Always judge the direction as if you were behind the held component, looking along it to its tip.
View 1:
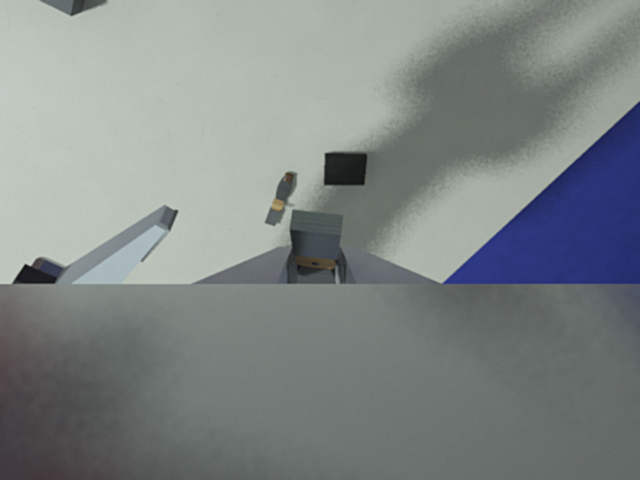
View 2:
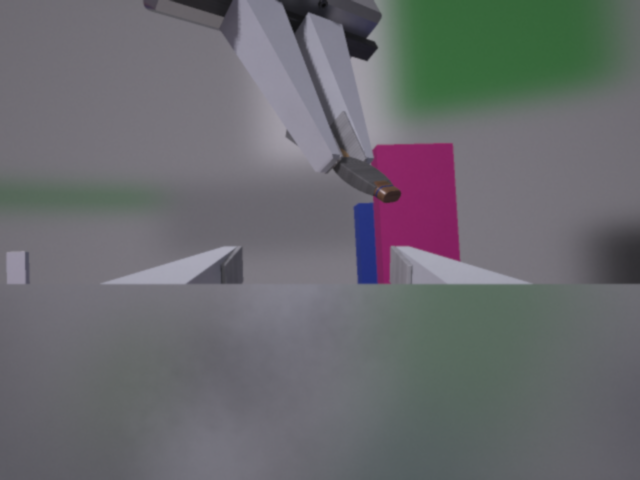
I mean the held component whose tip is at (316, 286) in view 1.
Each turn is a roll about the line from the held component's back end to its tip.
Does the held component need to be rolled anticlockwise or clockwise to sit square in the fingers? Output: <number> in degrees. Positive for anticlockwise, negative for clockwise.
+7

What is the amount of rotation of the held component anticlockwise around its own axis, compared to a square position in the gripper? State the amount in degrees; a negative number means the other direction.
-7
